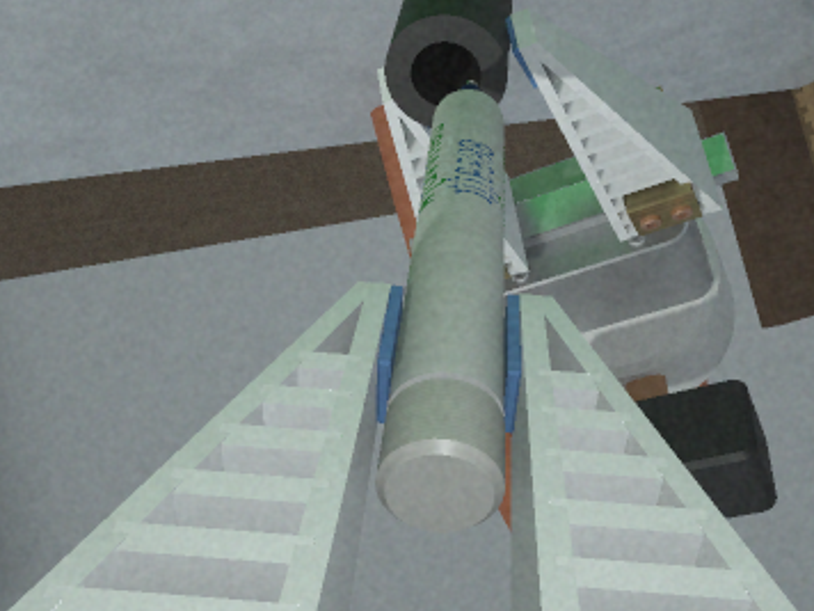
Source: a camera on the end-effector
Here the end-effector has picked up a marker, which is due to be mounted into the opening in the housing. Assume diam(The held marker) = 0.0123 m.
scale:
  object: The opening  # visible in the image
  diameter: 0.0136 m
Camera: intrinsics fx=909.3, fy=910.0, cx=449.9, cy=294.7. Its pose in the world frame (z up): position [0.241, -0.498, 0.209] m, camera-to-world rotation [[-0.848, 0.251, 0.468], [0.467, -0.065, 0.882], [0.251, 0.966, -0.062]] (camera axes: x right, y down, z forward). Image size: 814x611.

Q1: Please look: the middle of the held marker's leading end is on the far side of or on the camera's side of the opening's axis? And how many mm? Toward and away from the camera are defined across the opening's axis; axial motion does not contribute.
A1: 0.3 mm to the far side
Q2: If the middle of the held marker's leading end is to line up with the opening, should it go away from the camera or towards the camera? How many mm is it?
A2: 0.3 mm towards
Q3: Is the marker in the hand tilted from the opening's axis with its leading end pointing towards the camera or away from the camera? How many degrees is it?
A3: 5.8 degrees away
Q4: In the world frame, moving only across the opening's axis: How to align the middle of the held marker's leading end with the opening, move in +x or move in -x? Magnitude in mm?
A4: 3.8 mm +x
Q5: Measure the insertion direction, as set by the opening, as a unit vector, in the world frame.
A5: [0.14, 0.76, -0.64]
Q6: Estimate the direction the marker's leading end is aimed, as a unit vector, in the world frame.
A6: [0.21, 0.79, -0.57]
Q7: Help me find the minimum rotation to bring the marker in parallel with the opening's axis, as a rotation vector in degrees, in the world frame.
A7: [-4, 3, 3]
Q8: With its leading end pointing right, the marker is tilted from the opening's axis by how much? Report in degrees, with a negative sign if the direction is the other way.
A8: -0.8
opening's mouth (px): (445, 75)
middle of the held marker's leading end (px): (471, 83)
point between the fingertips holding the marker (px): (453, 318)
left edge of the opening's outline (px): (410, 69)
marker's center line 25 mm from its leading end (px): (467, 136)
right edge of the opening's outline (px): (480, 80)
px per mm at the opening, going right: 5.2
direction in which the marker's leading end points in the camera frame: [0.05, -0.55, 0.83]
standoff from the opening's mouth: 0.9 mm
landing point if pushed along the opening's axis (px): (471, 80)
